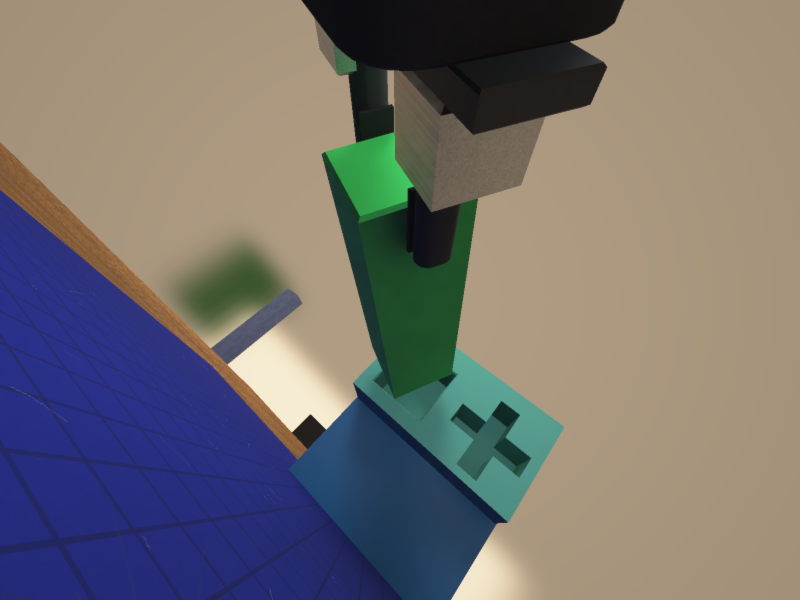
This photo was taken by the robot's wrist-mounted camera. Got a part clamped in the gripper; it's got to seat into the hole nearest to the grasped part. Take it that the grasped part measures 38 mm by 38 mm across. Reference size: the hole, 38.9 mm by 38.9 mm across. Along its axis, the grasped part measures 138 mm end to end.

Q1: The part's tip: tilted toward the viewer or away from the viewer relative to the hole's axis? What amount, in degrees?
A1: 2° toward
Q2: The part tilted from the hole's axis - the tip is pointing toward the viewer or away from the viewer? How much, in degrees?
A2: 2° toward
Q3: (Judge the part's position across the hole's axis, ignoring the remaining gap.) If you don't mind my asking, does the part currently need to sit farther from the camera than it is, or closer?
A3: closer
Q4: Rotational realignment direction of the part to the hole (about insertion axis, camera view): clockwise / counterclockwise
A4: counterclockwise
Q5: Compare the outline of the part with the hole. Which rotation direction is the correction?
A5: Counterclockwise
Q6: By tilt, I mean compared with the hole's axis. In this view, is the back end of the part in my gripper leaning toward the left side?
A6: Yes
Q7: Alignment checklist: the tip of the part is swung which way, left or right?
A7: right
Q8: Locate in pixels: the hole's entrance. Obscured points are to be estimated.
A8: (415, 377)
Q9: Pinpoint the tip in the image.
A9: (410, 360)
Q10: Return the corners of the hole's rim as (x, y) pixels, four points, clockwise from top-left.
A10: (411, 340), (456, 375), (419, 420), (373, 380)
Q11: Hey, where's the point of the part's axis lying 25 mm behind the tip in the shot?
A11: (409, 341)
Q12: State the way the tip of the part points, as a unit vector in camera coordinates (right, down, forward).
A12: [0.06, 0.58, 0.81]
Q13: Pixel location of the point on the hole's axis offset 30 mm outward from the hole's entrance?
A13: (417, 359)
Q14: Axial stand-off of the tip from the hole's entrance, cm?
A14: 1.5 cm
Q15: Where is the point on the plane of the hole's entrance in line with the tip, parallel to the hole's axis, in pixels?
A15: (410, 369)
